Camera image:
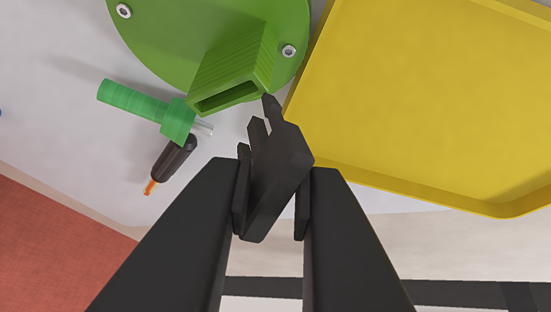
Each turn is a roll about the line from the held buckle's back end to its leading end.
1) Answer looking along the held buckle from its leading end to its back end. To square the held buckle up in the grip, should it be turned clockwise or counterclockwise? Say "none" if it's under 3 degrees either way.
clockwise
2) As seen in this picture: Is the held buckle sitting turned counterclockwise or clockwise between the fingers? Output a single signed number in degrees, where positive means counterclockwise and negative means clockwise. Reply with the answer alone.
-23
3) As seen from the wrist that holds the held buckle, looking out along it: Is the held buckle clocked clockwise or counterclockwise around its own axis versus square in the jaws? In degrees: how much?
clockwise, 23 degrees
